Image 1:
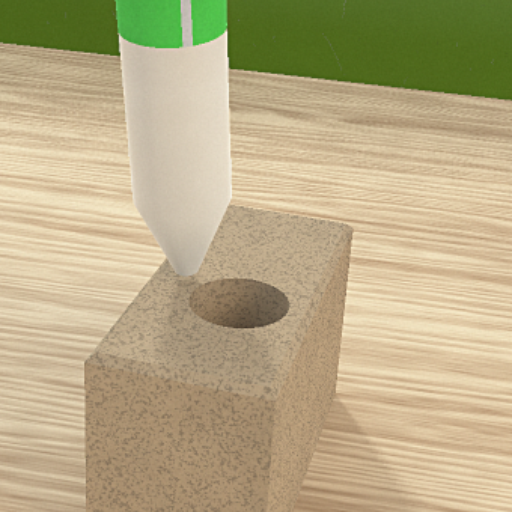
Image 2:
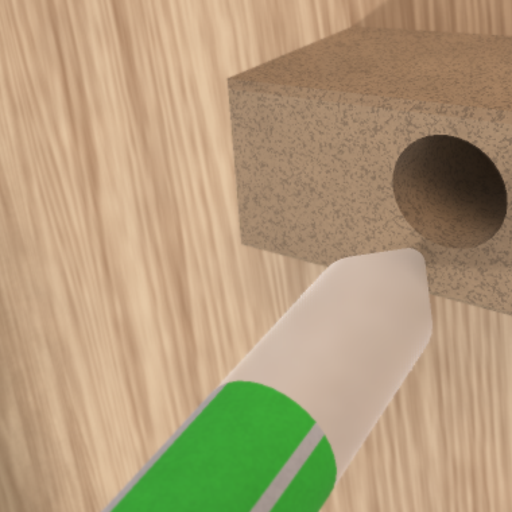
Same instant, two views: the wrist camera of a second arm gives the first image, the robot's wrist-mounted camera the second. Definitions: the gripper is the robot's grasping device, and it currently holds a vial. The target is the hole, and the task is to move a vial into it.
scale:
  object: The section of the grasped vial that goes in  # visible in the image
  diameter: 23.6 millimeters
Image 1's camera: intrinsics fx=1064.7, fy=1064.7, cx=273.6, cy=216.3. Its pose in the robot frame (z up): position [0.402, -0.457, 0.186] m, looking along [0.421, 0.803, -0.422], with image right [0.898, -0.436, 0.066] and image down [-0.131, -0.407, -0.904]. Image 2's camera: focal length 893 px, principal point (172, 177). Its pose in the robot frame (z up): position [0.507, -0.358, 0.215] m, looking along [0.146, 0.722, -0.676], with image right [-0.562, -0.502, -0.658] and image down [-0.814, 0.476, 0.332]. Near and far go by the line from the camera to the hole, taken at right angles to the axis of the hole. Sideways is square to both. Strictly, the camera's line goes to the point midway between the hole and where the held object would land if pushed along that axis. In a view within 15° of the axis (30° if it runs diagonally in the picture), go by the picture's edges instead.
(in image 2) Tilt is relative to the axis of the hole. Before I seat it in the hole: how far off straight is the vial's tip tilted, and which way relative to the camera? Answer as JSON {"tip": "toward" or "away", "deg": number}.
{"tip": "away", "deg": 3}
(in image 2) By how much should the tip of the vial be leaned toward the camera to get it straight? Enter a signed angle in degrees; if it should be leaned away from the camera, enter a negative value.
3°
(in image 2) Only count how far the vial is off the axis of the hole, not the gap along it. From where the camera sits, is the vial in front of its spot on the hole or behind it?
behind
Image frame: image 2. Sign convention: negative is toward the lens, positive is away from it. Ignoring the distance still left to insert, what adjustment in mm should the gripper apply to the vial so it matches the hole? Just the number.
-16.0
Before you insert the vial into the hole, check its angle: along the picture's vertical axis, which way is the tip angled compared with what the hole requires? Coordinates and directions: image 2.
Up
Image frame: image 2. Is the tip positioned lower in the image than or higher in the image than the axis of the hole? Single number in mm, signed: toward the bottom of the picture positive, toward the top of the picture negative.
6.1
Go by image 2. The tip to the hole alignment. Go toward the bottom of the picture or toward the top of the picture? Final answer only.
Up
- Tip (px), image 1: (186, 269)
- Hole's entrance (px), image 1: (239, 302)
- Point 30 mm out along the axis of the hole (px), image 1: (246, 188)
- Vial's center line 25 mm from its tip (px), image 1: (181, 182)
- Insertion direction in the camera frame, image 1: [-0.07, 0.90, 0.42]
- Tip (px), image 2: (411, 260)
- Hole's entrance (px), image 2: (447, 192)
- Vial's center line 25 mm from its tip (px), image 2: (364, 320)
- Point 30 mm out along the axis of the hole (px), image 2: (371, 250)
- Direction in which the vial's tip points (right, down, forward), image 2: [0.55, -0.39, 0.74]
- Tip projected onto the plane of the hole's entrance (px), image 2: (417, 255)
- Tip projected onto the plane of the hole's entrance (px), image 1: (186, 278)
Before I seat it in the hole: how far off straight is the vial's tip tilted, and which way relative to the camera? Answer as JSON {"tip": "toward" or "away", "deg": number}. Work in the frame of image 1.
{"tip": "away", "deg": 6}
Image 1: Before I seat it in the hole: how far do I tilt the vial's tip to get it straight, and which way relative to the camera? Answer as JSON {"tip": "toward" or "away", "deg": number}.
{"tip": "toward", "deg": 6}
